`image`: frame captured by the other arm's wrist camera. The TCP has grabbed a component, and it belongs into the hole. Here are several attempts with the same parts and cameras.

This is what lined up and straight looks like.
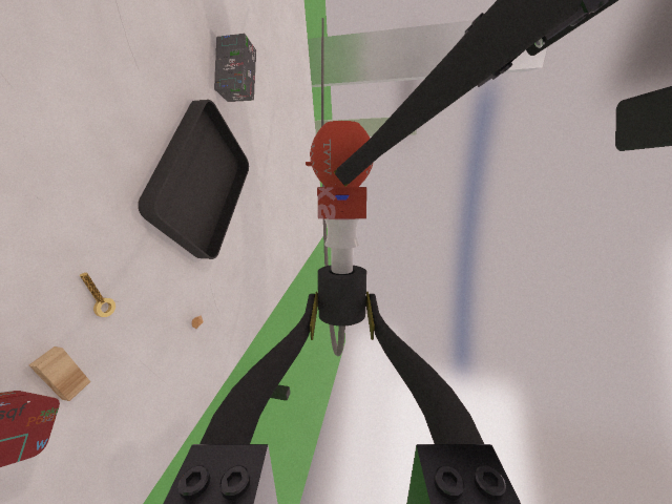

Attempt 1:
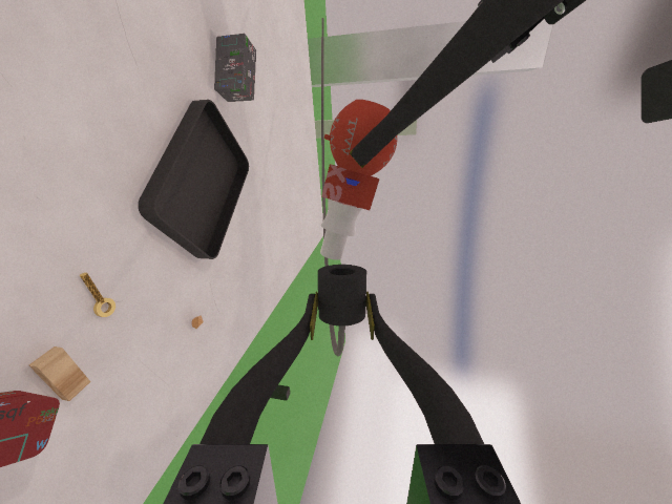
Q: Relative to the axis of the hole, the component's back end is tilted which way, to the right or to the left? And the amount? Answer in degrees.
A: 16° right

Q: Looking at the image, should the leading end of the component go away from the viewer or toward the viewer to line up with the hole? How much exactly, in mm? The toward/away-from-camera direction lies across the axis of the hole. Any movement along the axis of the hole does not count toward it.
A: 1.6 mm away
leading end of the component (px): (330, 255)
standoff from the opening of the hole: 8.4 mm

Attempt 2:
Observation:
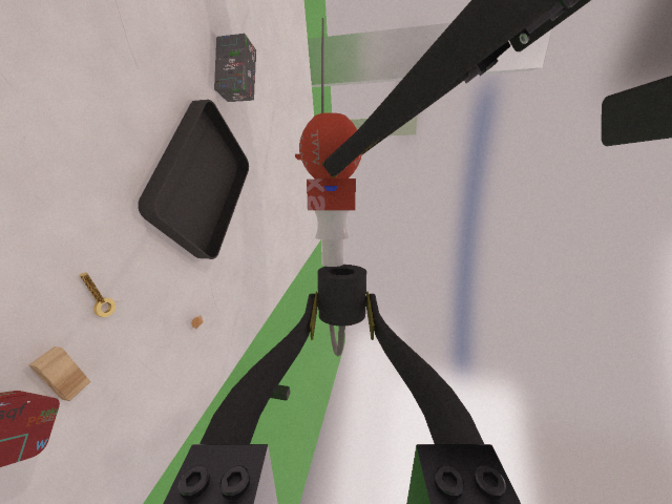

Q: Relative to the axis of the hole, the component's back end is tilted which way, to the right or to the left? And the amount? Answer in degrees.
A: 0°

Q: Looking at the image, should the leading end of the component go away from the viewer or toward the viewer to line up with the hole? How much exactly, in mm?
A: 0.1 mm away
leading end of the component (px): (332, 264)
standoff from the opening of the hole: 3.5 mm

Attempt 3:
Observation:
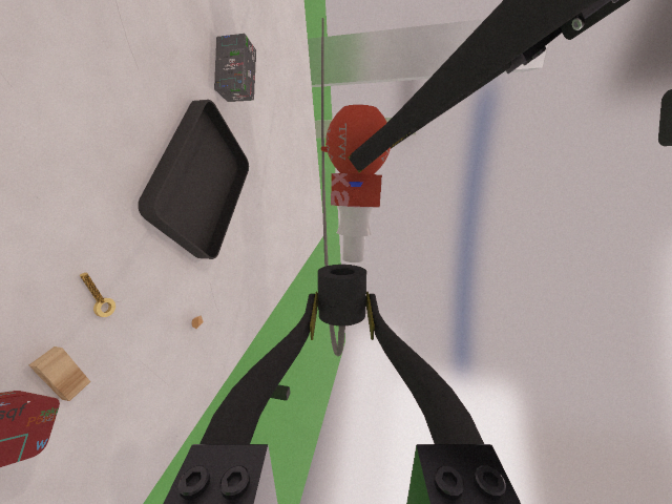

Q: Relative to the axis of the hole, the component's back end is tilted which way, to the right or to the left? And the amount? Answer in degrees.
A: 2° right

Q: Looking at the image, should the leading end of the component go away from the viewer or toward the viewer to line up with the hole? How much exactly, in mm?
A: 0.4 mm toward
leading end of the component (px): (352, 259)
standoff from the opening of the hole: 5.8 mm

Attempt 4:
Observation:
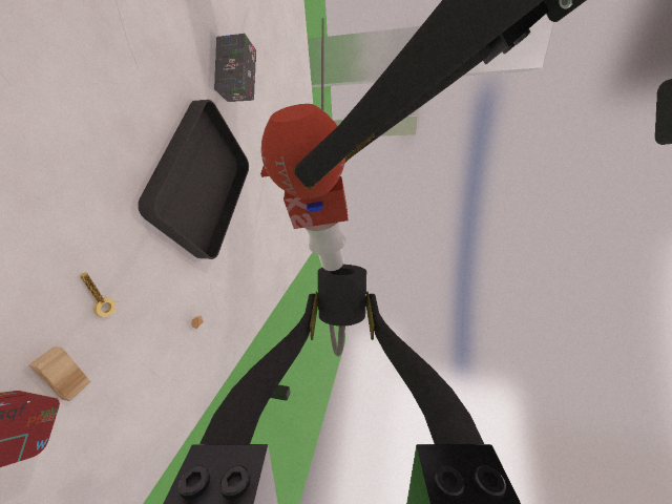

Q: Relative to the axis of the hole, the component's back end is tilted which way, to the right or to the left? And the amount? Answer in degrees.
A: 10° left

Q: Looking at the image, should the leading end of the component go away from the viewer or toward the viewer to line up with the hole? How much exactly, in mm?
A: 5.9 mm away
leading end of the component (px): (332, 263)
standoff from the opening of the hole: 5.8 mm
